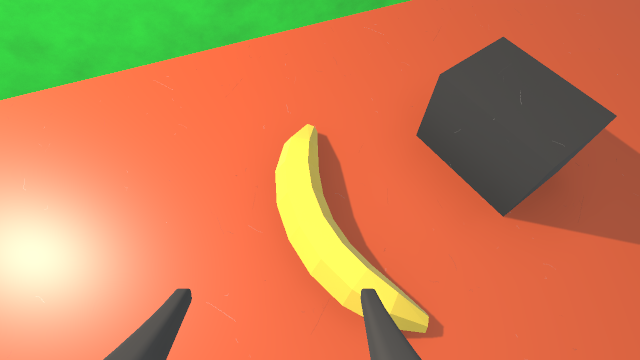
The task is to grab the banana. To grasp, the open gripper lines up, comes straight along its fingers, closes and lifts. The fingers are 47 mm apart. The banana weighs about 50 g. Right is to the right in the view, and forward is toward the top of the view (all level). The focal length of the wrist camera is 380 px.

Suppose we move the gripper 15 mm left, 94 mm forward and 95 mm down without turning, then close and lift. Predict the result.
A finger hits the banana on the way in.
